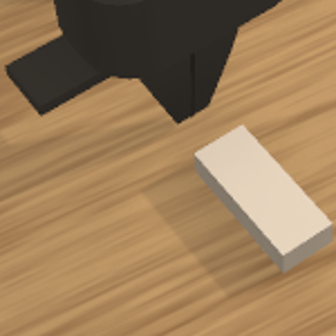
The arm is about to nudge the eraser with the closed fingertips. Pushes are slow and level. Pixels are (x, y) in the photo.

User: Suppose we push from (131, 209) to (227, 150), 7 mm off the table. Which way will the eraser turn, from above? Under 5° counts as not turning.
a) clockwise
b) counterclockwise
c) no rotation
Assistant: a
